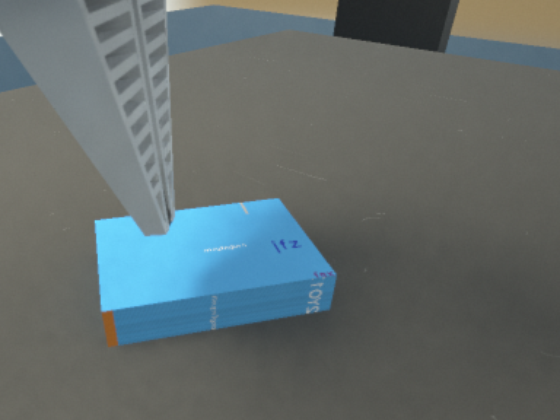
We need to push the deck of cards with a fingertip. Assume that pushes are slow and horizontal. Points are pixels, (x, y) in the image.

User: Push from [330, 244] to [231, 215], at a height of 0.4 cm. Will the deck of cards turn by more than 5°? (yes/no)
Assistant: yes

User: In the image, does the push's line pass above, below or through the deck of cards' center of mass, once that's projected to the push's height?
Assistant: Above it

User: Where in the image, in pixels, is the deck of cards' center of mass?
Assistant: [205, 262]

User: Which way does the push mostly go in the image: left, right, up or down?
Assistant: left
